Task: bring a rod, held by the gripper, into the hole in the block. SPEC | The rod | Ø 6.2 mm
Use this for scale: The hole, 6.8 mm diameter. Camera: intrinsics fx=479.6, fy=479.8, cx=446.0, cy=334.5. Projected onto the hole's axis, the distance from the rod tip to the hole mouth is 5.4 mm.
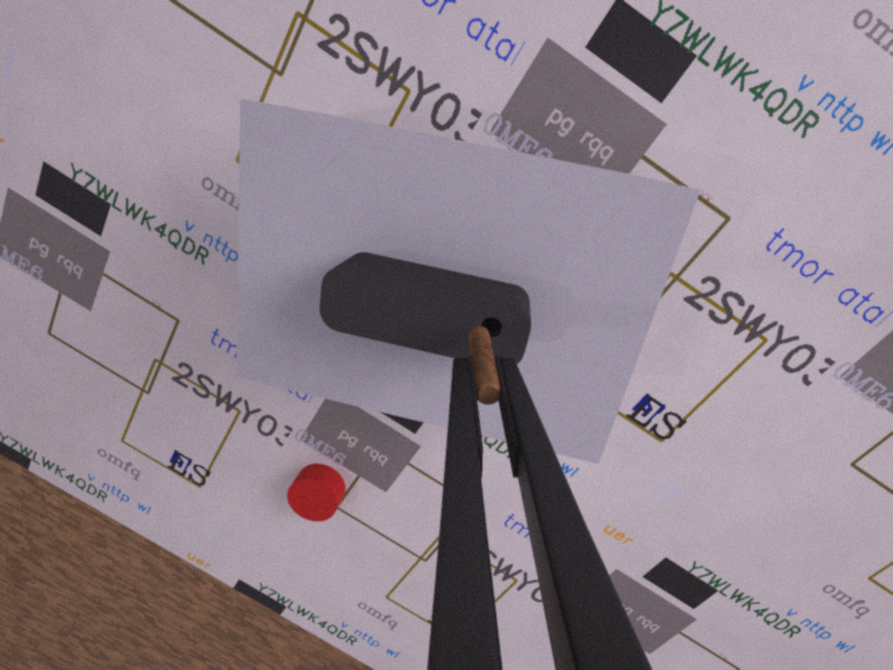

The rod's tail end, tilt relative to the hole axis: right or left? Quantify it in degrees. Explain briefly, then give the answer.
Tip at [478, 334]
30 mm back along its center line: [487, 384]
If it were straight, that would be at [469, 378]
The difference has a component of 18.7 px right
At about 4.04 px/mm, that's 18.7 / 4.04 = 4.6 mm
Its tail end leans asin(4.6 / 30) = 9° that way, so its tip points left
So: Right, 9 degrees
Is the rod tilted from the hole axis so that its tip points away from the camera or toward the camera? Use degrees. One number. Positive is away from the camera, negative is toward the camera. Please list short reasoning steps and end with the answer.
Tip at [478, 334]
30 mm back along its center line: [487, 384]
If it were straight, that would be at [469, 378]
The difference has a component of 3.3 px away from the camera
At about 3.6 px/mm, that's 3.3 / 3.6 = 0.9 mm
Its tail end leans asin(0.9 / 30) = 2° that way, so its tip points toward the camera
So: -2
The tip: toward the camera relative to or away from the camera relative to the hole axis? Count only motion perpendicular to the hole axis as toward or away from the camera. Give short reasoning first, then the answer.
Tip at [478, 334], hole at [491, 327]
Gap along the axis ≈ 5.4 mm
Pushed straight in, it lands at [480, 328]
Its miss has a component of 3.2 px away from the camera
Scale that way ≈ 2.97 px/mm
Offset = 3.2 / 2.97 = 1.1 mm
So: Away
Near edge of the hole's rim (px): [493, 317]
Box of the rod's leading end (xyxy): [470, 327, 487, 342]
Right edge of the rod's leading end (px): [487, 335]
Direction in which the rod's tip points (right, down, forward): [-0.01, -0.41, 0.91]
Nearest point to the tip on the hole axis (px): [490, 333]
